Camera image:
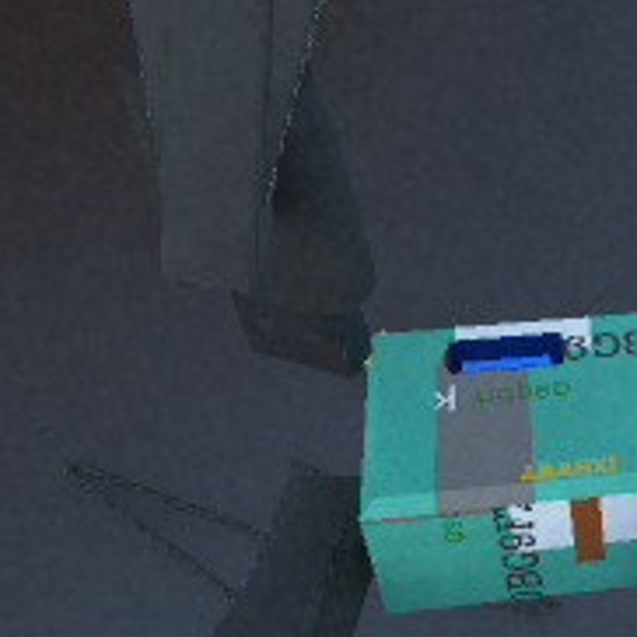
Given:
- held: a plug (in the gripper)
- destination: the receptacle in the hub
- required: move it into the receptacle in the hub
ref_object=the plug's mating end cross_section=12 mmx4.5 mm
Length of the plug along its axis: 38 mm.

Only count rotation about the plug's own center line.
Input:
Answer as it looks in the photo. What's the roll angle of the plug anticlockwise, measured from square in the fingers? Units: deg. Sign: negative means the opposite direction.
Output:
-26
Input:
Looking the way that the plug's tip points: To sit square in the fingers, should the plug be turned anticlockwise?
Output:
yes
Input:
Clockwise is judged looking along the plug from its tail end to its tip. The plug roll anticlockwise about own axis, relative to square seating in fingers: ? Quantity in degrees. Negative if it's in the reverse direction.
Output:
-26
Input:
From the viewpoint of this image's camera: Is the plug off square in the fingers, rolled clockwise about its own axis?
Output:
yes
